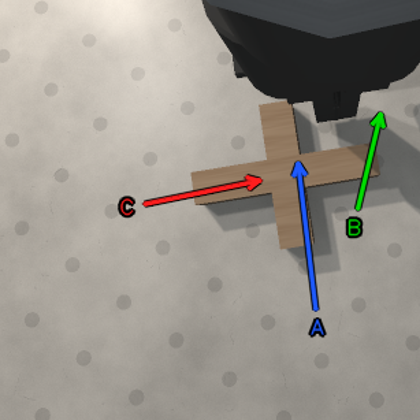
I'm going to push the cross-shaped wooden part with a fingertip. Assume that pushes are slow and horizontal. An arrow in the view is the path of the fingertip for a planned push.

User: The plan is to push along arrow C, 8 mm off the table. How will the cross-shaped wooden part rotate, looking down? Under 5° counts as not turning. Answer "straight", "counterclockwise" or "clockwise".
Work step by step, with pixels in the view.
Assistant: The push goes from (145, 203) to (259, 180).
In the view, it goes mostly right.
The center of mass is at (287, 174).
The push's line passes through the center of mass.
Pushing right, through the center of mass, slides it with almost no turn.
Answer: straight
